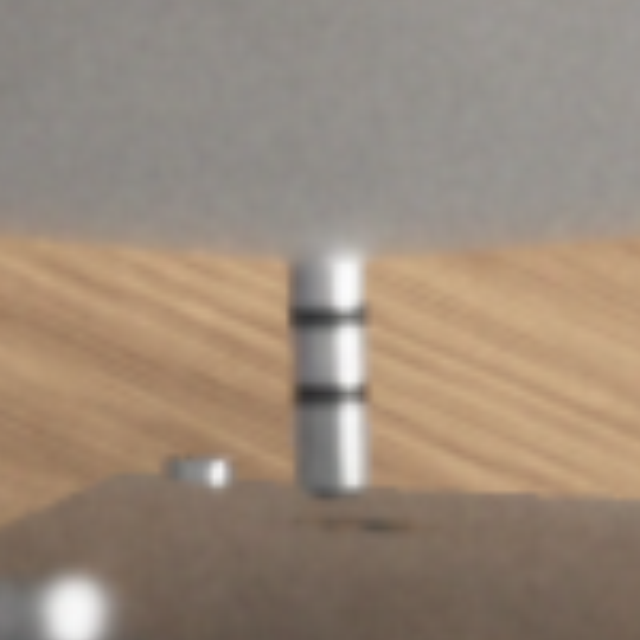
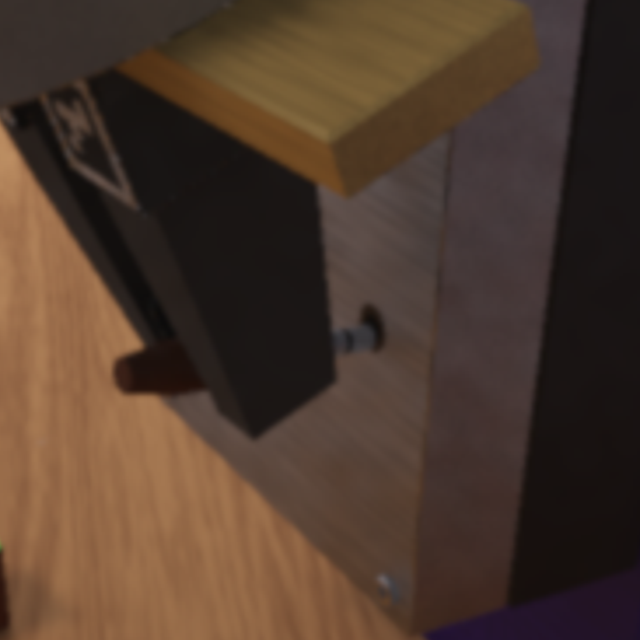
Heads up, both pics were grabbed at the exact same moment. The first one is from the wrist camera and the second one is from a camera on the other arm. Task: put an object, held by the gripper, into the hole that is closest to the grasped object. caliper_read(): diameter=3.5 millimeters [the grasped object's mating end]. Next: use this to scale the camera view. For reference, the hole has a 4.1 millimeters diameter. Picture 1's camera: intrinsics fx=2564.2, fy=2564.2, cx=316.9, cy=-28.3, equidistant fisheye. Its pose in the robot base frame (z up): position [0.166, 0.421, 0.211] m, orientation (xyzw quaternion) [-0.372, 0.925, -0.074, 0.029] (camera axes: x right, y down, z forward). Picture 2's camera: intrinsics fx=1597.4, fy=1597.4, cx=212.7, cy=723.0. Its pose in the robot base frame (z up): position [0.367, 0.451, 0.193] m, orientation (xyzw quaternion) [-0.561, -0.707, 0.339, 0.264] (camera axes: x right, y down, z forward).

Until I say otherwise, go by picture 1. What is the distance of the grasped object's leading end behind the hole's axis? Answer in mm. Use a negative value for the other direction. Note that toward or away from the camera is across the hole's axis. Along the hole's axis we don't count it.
0.5
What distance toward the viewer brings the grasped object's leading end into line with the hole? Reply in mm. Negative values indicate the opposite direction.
0.5
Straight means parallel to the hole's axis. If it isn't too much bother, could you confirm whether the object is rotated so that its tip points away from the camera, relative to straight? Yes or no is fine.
Yes
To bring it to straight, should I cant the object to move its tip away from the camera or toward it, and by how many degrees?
Tip toward the camera, 7.5°
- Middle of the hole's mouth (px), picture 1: [364, 525]
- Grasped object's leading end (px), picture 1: [333, 493]
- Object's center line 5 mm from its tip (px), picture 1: [329, 384]
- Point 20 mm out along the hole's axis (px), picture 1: [387, 85]
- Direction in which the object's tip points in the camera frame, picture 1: [0.03, 1.00, -0.03]
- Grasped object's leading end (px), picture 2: [369, 337]
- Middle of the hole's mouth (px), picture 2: [372, 327]
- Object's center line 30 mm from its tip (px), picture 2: [186, 365]
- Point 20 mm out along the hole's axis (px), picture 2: [246, 358]
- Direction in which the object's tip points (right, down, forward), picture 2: [0.84, -0.24, 0.49]
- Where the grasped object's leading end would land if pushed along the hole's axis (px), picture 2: [377, 335]
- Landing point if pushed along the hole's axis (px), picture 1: [331, 522]
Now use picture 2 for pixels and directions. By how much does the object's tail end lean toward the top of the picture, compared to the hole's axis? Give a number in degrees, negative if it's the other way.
4.1
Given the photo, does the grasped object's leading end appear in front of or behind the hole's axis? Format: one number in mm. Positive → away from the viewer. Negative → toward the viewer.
-1.0
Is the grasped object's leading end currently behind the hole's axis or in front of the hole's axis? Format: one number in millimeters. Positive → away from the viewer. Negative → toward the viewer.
-1.0
